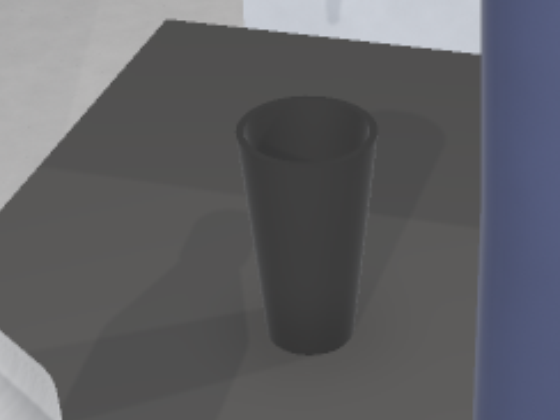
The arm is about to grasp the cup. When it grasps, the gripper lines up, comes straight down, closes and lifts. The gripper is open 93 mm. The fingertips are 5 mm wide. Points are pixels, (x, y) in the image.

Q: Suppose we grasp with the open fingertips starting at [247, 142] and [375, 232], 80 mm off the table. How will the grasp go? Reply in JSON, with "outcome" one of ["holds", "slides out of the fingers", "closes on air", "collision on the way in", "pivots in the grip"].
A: {"outcome": "holds"}
